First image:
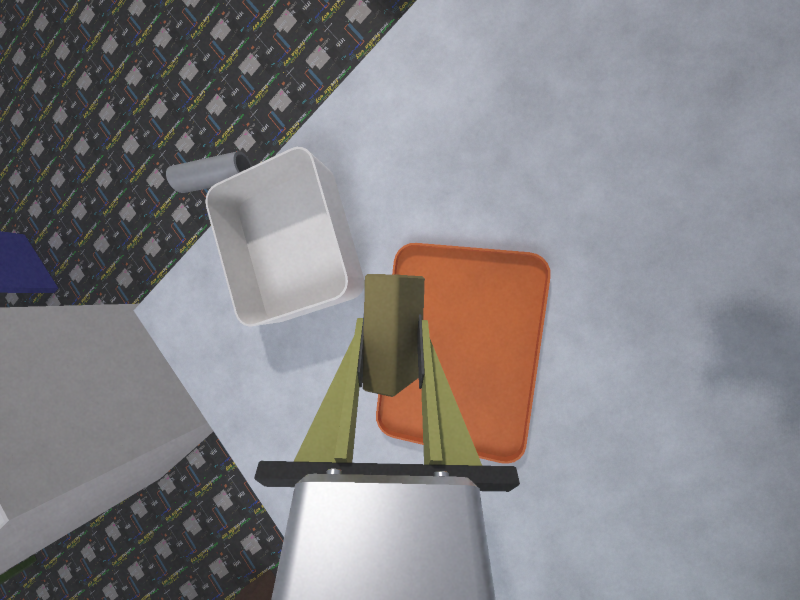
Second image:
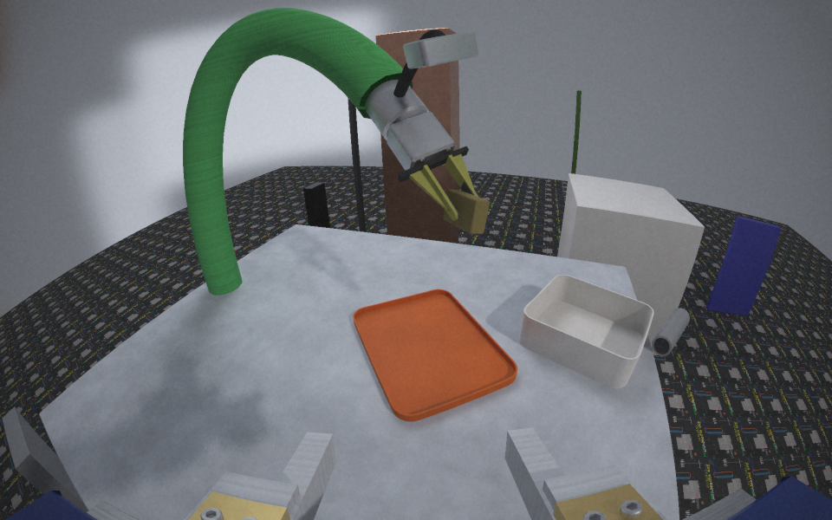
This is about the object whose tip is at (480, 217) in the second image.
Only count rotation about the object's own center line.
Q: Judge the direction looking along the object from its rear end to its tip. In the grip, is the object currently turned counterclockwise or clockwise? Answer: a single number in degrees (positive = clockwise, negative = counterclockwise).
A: -26
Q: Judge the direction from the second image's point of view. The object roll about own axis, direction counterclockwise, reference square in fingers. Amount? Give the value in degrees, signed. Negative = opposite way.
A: -26
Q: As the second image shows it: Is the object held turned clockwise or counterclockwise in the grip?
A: clockwise
